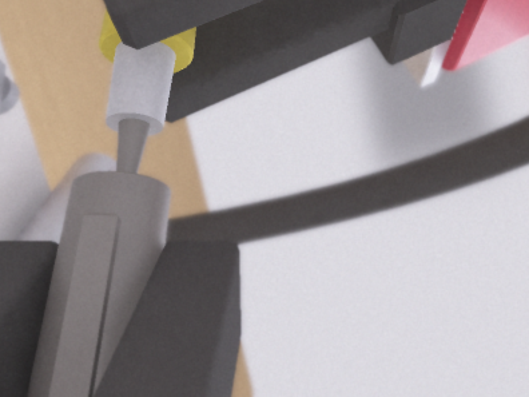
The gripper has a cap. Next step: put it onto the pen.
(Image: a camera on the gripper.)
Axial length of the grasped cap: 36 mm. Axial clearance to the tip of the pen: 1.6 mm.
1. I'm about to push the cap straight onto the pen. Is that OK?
Yes. It's lined up and straight, so slide it straight on.
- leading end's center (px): [122, 187]
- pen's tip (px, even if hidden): [125, 178]
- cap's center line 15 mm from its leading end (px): [107, 282]
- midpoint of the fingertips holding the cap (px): [119, 286]
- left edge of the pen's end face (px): [115, 177]
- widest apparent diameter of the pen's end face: 20 px
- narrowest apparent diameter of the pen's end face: 6 px
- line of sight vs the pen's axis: 71°
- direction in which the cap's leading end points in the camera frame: [0.00, -0.87, 0.50]
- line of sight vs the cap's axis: 72°
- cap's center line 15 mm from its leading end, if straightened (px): [107, 282]
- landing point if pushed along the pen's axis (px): [124, 177]
